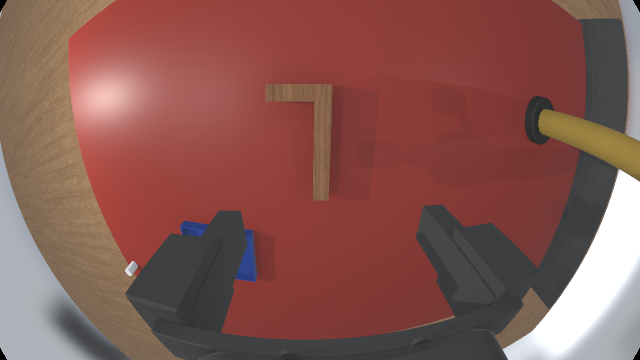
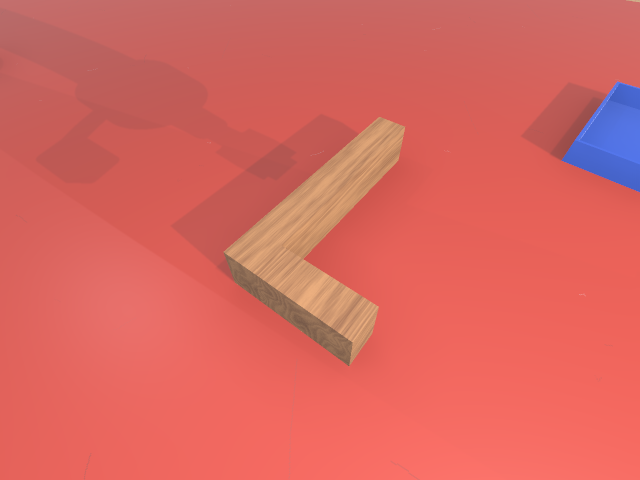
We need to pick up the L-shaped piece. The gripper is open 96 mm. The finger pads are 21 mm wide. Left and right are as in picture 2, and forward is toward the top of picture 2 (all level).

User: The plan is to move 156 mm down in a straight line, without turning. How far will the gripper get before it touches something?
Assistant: All the way
